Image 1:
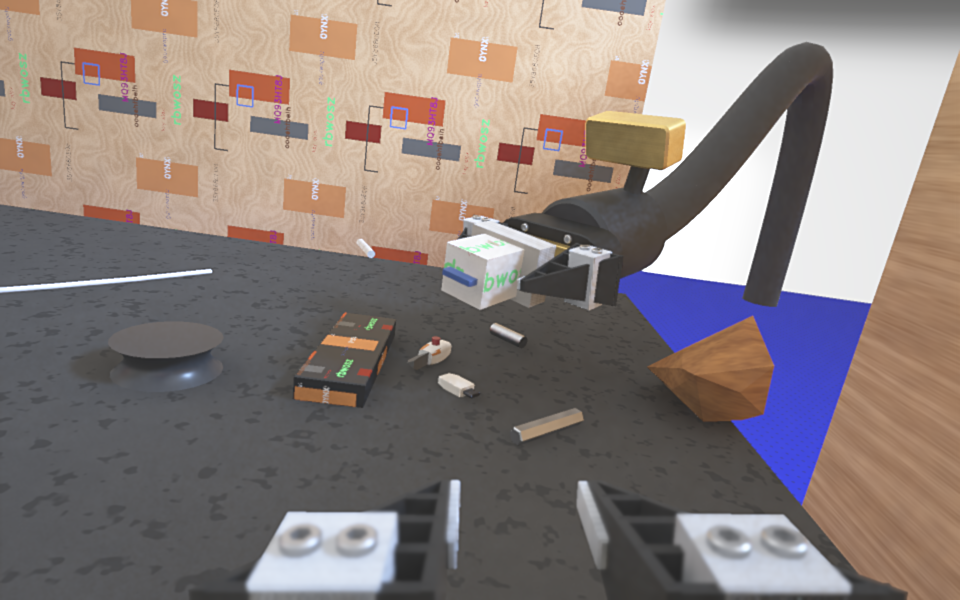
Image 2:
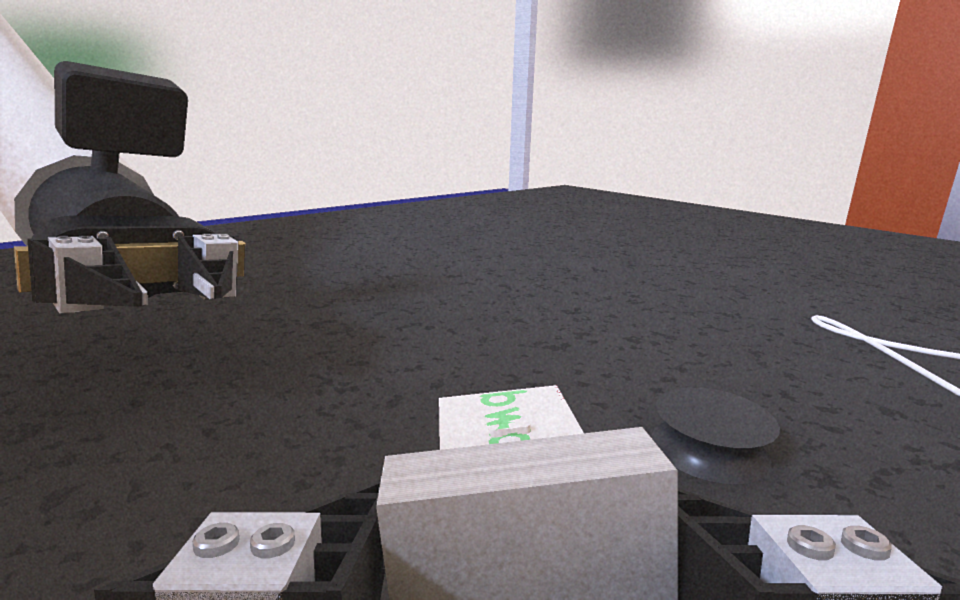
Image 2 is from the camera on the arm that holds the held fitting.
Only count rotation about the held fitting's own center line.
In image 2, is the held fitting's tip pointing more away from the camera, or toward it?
Away
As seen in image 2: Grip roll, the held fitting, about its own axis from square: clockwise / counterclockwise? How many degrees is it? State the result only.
5.4 degrees counterclockwise
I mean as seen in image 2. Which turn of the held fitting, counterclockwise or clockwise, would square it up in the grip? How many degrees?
5.4 degrees clockwise
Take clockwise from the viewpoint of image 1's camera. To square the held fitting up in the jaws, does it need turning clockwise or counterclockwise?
Counterclockwise
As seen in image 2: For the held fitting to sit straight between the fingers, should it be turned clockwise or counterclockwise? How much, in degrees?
5.4 degrees clockwise
